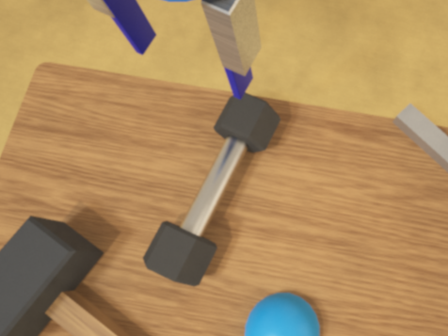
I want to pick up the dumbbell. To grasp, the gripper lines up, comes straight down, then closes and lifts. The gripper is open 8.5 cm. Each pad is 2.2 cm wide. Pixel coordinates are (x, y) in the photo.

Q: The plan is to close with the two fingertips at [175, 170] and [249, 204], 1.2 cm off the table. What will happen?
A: It's held firmly, and lifts cleanly.
